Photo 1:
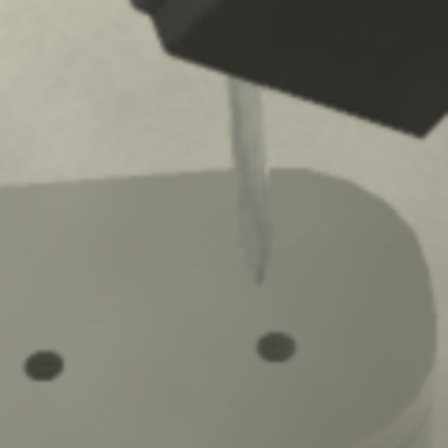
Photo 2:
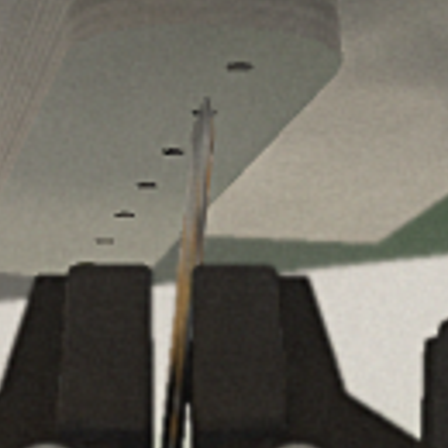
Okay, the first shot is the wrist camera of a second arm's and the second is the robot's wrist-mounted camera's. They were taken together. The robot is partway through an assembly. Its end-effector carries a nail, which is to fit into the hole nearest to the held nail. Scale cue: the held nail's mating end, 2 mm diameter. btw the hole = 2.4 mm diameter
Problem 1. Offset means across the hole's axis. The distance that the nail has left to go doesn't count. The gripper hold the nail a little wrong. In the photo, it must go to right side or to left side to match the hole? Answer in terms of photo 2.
Right side

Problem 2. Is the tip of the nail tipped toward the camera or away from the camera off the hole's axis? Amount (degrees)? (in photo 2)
0.1° toward
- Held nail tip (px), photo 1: [260, 284]
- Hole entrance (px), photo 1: [276, 347]
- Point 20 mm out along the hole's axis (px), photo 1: [267, 107]
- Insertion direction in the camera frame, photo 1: [0.00, 0.75, 0.66]
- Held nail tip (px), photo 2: [207, 96]
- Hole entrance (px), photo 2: [239, 66]
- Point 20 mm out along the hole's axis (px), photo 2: [242, 294]
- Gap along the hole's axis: 2.6 mm
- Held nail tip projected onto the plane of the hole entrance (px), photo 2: [207, 67]
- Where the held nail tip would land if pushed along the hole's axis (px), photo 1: [261, 314]
